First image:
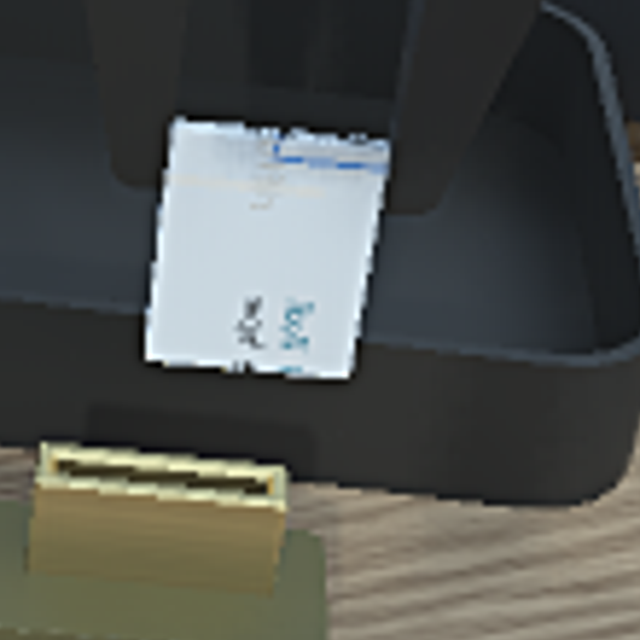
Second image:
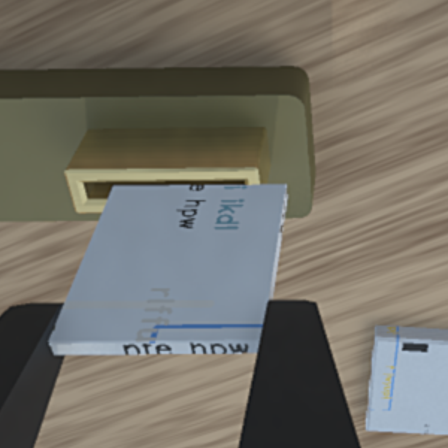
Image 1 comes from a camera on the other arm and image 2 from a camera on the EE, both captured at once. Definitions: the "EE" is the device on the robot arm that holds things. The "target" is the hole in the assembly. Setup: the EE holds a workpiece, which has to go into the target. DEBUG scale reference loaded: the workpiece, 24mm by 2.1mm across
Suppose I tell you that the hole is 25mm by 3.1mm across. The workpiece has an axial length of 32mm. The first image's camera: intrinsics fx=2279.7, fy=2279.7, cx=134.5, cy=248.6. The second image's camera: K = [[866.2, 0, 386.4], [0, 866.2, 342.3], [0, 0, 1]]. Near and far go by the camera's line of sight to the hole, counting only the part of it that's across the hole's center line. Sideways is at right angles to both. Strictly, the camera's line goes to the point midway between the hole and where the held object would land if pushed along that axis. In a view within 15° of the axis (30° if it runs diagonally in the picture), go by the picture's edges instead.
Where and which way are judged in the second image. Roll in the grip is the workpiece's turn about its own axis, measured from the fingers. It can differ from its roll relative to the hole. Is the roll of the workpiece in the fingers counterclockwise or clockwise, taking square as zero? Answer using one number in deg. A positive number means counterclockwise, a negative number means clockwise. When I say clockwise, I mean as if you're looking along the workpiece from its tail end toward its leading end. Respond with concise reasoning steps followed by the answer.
Across its leading end, its midline runs from (115, 191) to (287, 190)
Square in the fingers, that would run from (115, 191) to (287, 190)
So it's rolled about 0°
So: 0
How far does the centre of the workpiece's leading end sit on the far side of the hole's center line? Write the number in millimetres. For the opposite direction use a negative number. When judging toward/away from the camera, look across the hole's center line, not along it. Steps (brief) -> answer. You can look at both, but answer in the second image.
The second image: leading end at (201, 190), hole at (164, 192)
The first image: leading end at (246, 365), hole at (162, 473)
Let g be the gap along the axis, d the offset away from the second image's camera, and s the offset to the right in the second image
s ≈ 4.8 mm
In the second image it looks -2.0 mm out along the axis: 0.55 g + 0.83 d - 0.03 s = -2.0
In the first image it looks 13.7 mm out along the axis: 0.79 g - 0.57 d - 0.22 s = 13.7
Solving: g = 11.5 mm, d = -9.9 mm
So: -9.9
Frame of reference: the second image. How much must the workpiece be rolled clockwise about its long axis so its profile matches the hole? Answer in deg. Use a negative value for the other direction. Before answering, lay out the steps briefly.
Across its leading end, its midline runs from (115, 191) to (287, 190)
Matched to the hole, that would run from (115, 191) to (287, 190)
So it's rolled about 0°
So: 0
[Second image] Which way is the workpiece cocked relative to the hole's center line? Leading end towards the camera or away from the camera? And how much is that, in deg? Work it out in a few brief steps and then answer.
Leading end at (201, 190)
30 mm back along its center line: (160, 336)
If it were straight, that would be at (159, 328)
The difference has a component of 7.9 px away from the camera
At about 6.55 px/mm, that's 7.9 / 6.55 = 1.2 mm
Its tail end leans asin(1.2 / 30) = 2° that way, so its leading end points towards the camera
So: Towards, 2 degrees
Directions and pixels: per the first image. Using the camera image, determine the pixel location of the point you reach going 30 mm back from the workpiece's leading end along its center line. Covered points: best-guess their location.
(278, 149)
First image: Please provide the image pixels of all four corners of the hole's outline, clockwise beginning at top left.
(56, 454), (268, 475), (268, 491), (55, 470)
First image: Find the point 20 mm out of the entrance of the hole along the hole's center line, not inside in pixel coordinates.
(180, 332)
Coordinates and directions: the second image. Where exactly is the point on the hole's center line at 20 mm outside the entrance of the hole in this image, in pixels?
(137, 267)
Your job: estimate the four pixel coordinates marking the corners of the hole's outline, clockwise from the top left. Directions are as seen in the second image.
(81, 184), (244, 182), (246, 199), (86, 201)
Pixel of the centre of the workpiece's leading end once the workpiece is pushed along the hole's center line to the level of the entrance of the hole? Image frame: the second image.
(213, 150)
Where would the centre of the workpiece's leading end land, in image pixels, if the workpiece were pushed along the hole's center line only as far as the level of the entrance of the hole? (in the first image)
(234, 444)
